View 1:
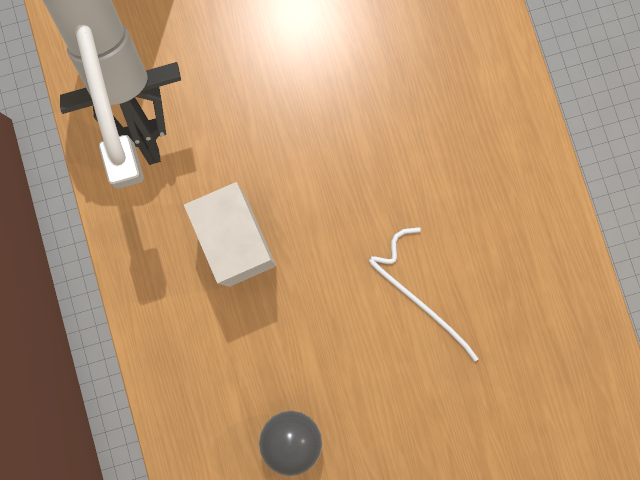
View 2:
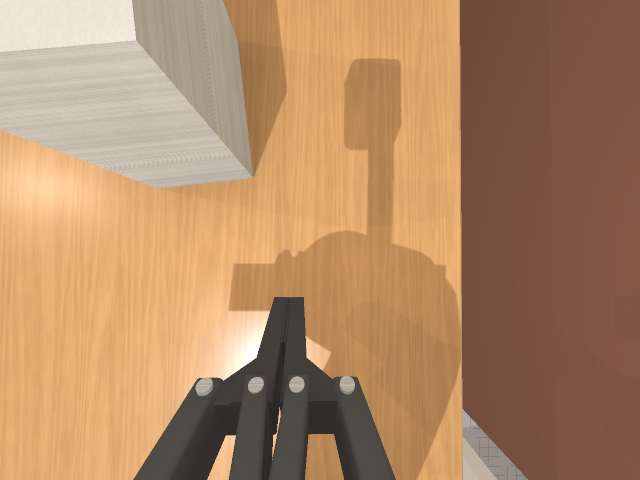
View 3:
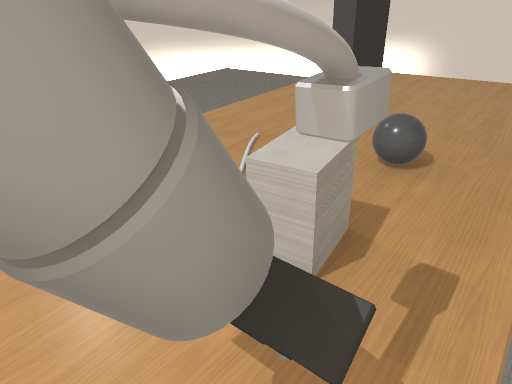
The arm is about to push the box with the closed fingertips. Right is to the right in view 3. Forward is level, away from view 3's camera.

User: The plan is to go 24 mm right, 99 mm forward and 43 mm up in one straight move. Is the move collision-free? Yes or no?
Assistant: No
